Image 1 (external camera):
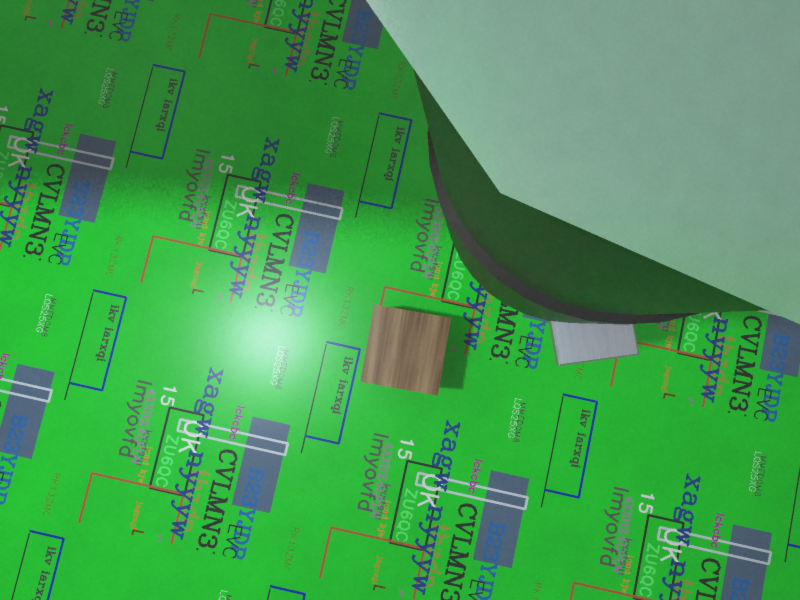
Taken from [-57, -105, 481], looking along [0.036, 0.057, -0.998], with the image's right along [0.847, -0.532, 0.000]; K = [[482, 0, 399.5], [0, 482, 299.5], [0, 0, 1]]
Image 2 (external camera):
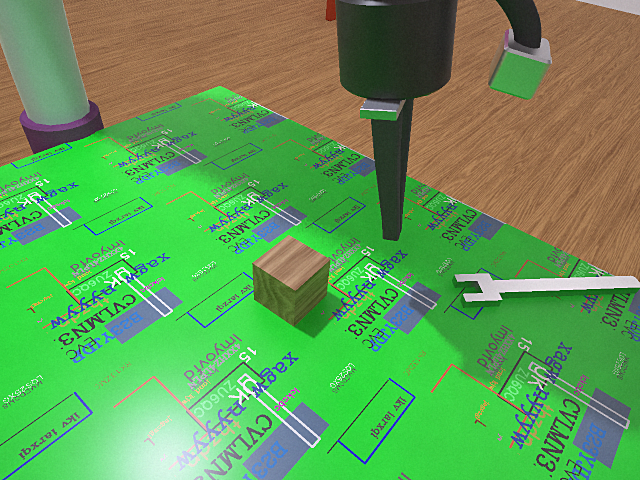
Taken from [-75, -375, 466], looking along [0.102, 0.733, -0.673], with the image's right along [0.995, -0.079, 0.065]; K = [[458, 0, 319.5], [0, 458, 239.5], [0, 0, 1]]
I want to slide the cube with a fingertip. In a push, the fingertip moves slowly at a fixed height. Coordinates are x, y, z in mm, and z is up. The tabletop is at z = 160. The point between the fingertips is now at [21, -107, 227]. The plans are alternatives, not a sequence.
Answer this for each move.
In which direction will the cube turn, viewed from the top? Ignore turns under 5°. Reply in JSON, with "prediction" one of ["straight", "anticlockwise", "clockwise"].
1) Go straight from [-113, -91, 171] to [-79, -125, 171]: {"prediction": "anticlockwise"}
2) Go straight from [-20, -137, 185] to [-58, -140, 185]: {"prediction": "clockwise"}
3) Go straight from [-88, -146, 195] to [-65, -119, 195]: {"prediction": "straight"}
